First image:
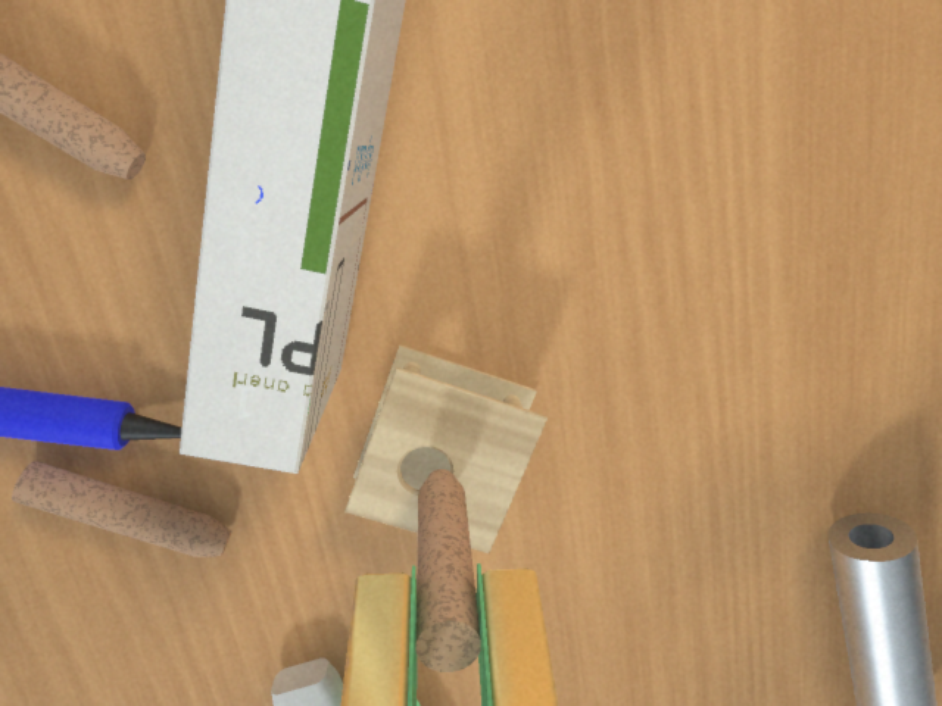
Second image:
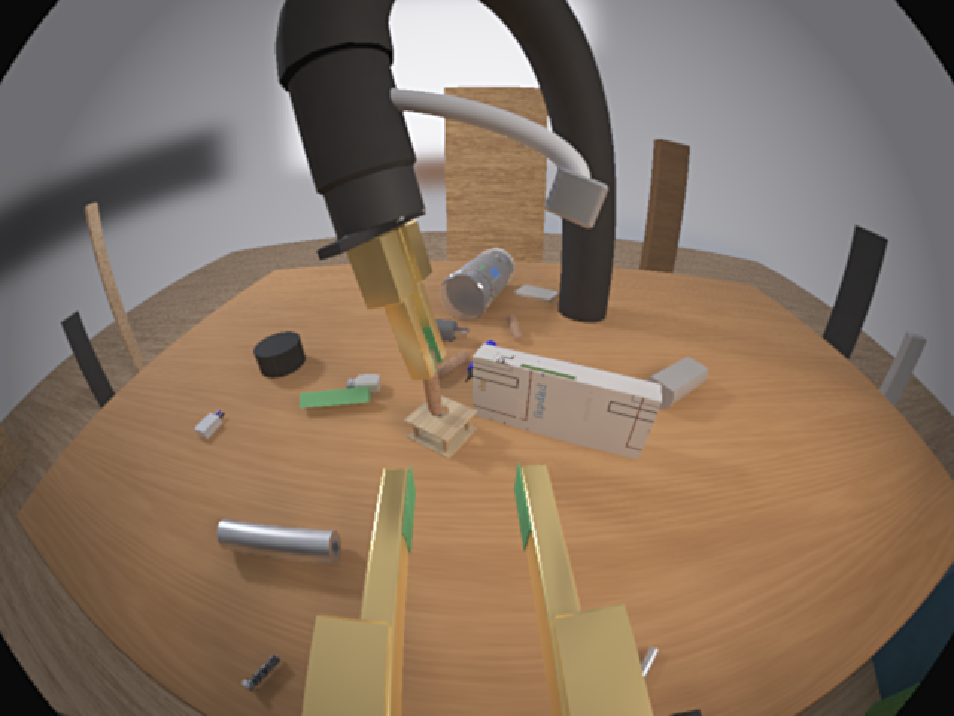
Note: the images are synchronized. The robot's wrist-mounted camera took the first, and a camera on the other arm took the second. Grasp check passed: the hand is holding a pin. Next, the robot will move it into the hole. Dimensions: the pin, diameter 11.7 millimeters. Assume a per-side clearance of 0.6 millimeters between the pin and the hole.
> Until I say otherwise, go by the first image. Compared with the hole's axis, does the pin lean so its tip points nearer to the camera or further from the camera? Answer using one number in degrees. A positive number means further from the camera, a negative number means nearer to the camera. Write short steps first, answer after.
If it were straight, the pin would be seen about 29° from end-on
It's seen about 31° from end-on
Its back end leans 31 - 29 = 2° further from the camera, so its tip points nearer to the camera
So: -2
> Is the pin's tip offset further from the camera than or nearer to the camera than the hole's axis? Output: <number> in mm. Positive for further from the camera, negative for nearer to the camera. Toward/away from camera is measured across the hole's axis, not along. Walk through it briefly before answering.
The first image: tip at (441, 481), hole at (425, 471)
The second image: tip at (436, 413), hole at (440, 410)
Let g be the gap along the axis, d the offset away from the first image's camera, and s the offset to the right in the first image
s ≈ 4.0 mm
In the first image it looks 2.5 mm out along the axis: 0.47 g + 0.88 d - 0.02 s = 2.5
In the second image it looks -1.6 mm out along the axis: 0.76 g + 0.24 d - 0.61 s = -1.6
Solving: g = 0.2 mm, d = 2.8 mm
So: +2.8
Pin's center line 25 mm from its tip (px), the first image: (443, 540)
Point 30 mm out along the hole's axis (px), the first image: (423, 538)
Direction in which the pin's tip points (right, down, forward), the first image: [-0.07, -0.34, 0.94]
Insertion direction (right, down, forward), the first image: [-0.05, -0.30, 0.95]
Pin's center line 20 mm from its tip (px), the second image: (432, 393)
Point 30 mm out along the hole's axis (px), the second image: (438, 380)
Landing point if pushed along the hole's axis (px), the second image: (436, 413)
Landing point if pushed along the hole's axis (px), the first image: (441, 480)
